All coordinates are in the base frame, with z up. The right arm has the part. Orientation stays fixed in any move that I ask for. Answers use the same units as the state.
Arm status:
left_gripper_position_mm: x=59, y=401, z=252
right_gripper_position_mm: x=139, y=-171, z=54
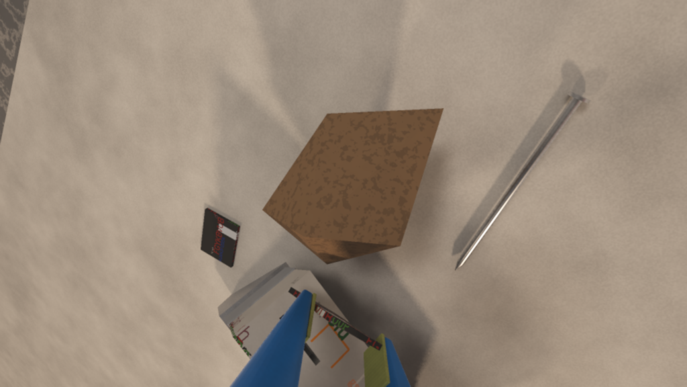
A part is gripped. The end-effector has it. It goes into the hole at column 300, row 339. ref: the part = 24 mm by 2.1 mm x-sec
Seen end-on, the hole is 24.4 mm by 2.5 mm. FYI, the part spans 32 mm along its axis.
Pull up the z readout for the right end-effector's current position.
54 mm
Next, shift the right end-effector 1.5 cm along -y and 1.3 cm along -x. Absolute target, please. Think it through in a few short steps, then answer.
Now at x=139, y=-171, z=54
Move by x=-13, y=-15, z=0
x: 139 - 13 = 126
y: -171 - 15 = -186
z: 54 + 0 = 54
=> x=126, y=-186, z=54
